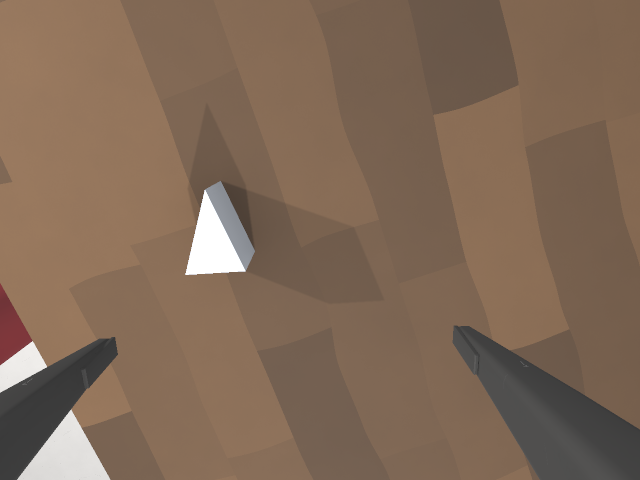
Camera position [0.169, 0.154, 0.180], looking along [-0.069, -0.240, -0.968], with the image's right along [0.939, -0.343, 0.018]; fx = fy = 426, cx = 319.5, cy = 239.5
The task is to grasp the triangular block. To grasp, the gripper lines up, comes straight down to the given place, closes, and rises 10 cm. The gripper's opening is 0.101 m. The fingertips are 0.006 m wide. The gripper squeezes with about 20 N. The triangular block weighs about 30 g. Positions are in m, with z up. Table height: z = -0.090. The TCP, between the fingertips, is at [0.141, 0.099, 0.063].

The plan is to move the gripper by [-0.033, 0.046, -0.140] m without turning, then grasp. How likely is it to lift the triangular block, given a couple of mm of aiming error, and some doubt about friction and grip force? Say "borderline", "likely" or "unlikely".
borderline
